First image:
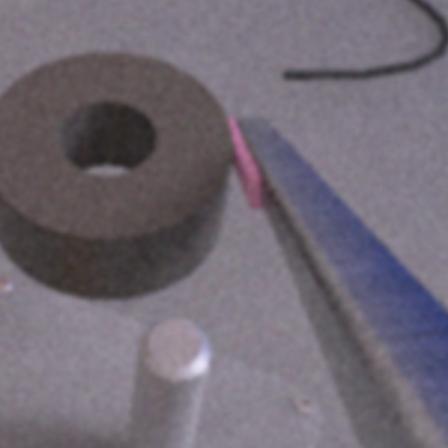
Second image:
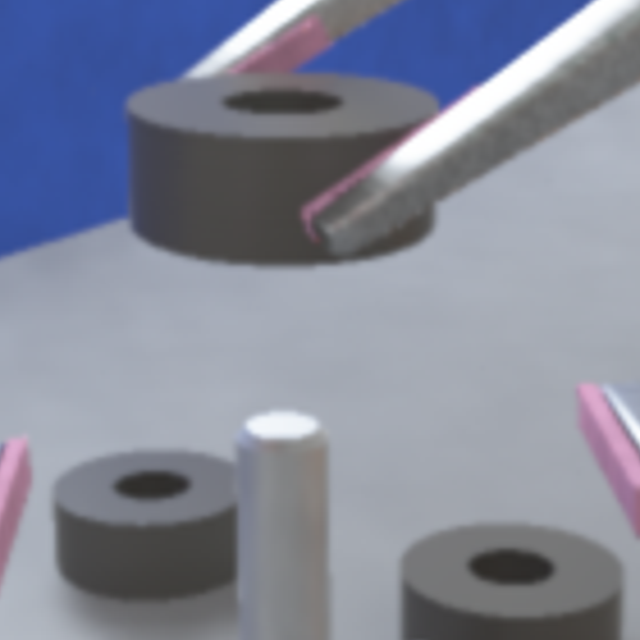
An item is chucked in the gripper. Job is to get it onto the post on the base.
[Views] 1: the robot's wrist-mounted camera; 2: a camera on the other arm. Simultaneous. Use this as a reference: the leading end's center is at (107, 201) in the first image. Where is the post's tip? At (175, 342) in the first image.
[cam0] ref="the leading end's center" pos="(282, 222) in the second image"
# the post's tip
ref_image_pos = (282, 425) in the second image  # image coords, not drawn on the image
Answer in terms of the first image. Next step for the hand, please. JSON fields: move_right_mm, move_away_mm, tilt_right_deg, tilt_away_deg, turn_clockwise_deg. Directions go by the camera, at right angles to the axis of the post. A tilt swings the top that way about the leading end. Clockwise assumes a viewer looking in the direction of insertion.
{"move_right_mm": 16.7, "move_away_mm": -4.7, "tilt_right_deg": 2, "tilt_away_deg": 0, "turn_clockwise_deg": 0}
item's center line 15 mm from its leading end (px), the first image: (107, 149)
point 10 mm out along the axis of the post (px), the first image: (179, 316)
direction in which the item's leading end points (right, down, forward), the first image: [0.01, 0.73, 0.68]
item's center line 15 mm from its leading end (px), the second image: (282, 123)
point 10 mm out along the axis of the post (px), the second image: (281, 367)
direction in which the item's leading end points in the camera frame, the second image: [0.00, 0.95, 0.31]
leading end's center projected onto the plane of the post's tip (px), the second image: (285, 464)
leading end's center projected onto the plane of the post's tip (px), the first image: (100, 314)
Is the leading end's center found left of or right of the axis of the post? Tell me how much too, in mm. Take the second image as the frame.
right, 0.5 mm
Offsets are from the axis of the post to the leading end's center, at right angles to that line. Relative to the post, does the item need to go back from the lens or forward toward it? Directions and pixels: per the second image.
Back from the lens, 17.3 mm.
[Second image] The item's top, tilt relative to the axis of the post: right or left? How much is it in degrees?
right, 1.0°
